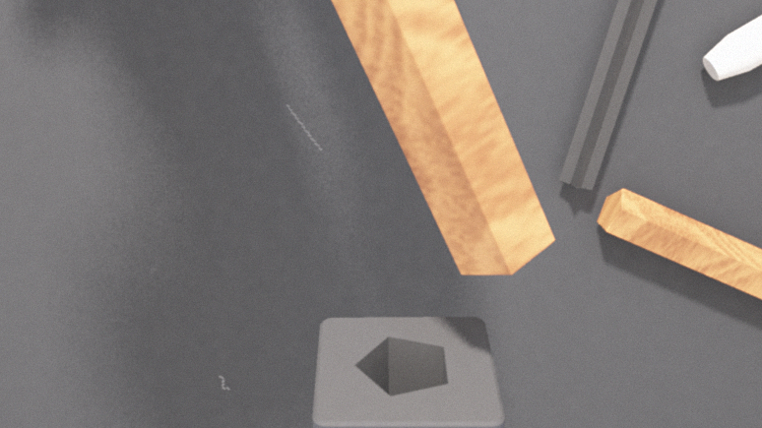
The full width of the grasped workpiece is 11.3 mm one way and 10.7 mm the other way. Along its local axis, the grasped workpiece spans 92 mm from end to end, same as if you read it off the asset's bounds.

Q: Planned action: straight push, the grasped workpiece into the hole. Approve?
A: No. Tilt the grasped workpiece's tail end 24 degrees to the right, pivoting on its leading end. Turn it 16 degrees clockwise, as seen from its tail end. Shift the grasped workpiece 11.8 mm to the left. Then guide it straight in.
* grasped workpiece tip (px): [506, 252]
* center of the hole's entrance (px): [404, 364]
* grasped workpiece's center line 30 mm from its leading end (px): [402, 18]
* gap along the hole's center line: 17.4 mm
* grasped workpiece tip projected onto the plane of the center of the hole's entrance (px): [499, 371]
